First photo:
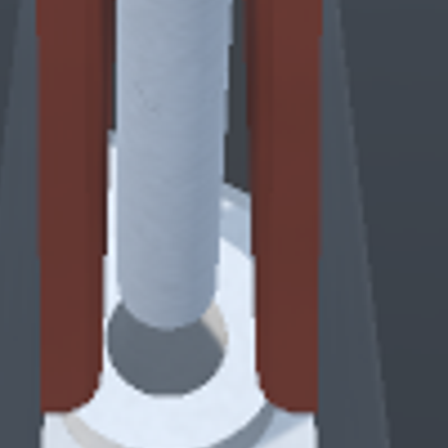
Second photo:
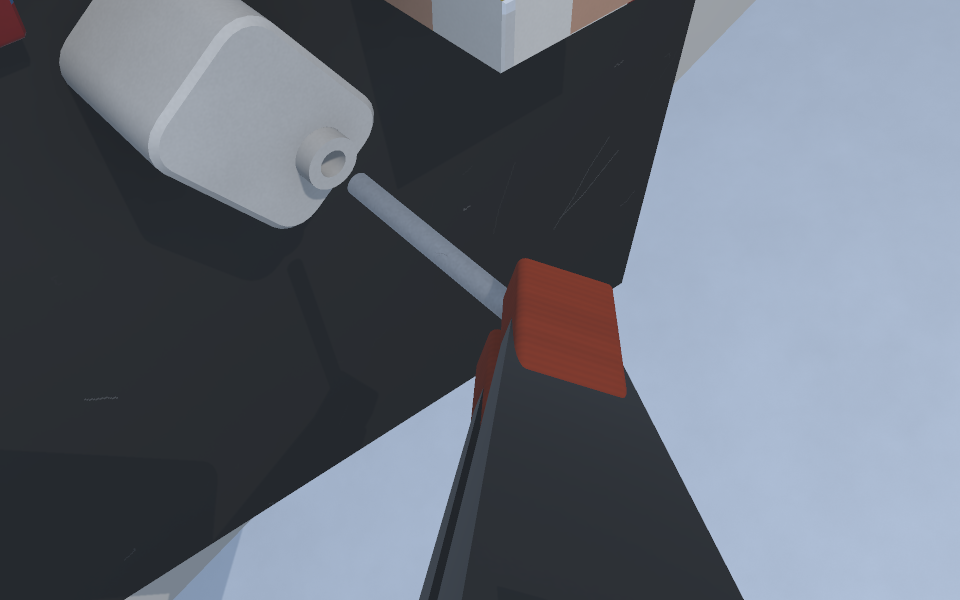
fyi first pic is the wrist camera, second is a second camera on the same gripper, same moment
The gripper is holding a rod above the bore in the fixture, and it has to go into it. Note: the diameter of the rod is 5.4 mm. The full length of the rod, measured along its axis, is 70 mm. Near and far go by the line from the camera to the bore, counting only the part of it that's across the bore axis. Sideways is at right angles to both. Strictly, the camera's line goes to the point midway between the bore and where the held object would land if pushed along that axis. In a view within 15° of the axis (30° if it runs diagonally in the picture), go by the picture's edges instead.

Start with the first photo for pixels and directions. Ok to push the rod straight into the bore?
Yes. It's lined up and straight, so slide it straight in.
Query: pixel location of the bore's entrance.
(166, 338)
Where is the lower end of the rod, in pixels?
(167, 280)
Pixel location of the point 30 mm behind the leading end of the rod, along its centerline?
(172, 53)
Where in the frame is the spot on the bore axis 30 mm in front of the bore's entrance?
(165, 126)
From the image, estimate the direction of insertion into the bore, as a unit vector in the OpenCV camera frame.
[0.00, 0.54, 0.84]
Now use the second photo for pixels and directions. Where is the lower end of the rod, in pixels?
(357, 183)
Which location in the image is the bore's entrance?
(333, 163)
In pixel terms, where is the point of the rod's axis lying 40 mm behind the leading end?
(481, 284)
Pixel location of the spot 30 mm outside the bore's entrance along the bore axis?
(420, 233)
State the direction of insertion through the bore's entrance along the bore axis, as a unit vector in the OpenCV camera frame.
[-0.68, -0.55, 0.49]
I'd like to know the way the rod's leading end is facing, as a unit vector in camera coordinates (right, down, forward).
[-0.67, -0.56, 0.48]
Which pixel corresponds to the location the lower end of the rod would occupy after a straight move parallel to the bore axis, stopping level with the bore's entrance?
(333, 164)
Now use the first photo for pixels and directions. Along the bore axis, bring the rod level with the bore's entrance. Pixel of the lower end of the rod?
(167, 337)
